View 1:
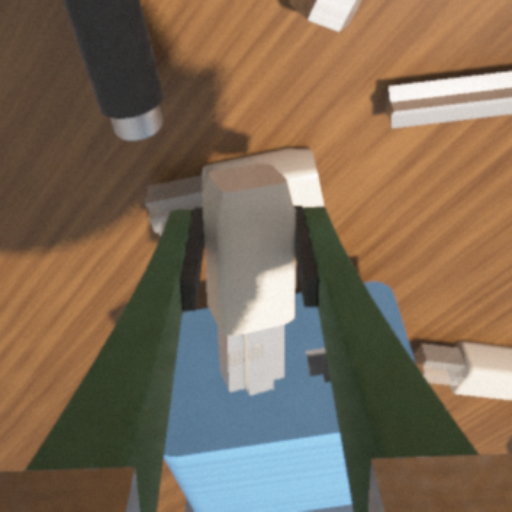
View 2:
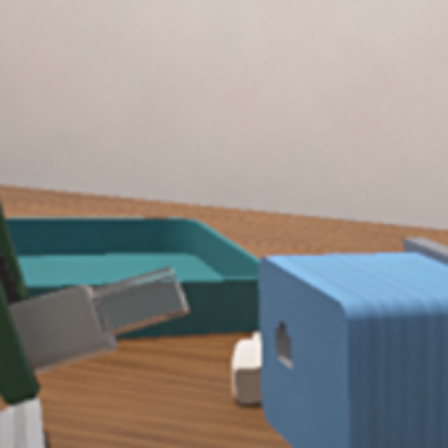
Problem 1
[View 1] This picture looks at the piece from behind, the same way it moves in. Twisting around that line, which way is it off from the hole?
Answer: Counterclockwise.

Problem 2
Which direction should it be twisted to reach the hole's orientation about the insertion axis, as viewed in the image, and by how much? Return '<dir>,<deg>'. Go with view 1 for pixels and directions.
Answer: clockwise,19

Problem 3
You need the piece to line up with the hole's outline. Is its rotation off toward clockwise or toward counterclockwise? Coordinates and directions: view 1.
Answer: It's off toward counterclockwise.

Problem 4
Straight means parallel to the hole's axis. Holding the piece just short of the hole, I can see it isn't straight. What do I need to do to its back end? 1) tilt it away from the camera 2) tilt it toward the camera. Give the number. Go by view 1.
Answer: 2

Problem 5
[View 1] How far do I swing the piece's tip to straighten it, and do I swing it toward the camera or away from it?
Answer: 16°, away from the camera

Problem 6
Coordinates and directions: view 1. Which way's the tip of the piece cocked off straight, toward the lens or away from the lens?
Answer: Toward

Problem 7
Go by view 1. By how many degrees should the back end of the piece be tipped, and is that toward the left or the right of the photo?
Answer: 12°, toward the left.

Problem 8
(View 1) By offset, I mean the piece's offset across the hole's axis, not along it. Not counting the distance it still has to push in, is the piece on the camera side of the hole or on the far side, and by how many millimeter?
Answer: On the camera side, 14.3 mm.

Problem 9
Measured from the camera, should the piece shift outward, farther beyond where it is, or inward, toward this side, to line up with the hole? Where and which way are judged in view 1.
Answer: Outward

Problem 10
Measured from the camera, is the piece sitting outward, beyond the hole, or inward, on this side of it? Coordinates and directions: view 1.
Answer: Inward

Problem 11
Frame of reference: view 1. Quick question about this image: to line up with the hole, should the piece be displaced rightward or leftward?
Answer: It should be displaced rightward.
